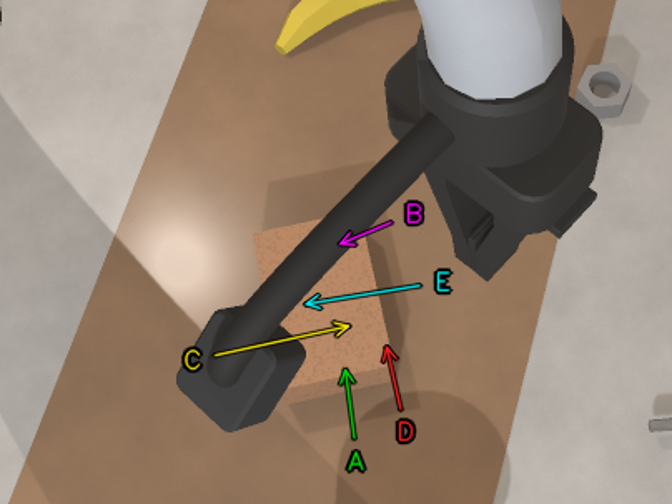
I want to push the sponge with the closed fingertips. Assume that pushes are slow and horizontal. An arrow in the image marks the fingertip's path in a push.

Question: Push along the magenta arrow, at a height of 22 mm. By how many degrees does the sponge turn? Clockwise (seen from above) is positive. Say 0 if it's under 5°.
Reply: -21

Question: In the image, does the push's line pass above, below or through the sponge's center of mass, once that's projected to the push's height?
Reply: Above it

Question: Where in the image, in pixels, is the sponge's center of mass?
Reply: (324, 306)

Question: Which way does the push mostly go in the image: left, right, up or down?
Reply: left

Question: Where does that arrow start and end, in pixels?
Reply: From (391, 222) to (340, 243)
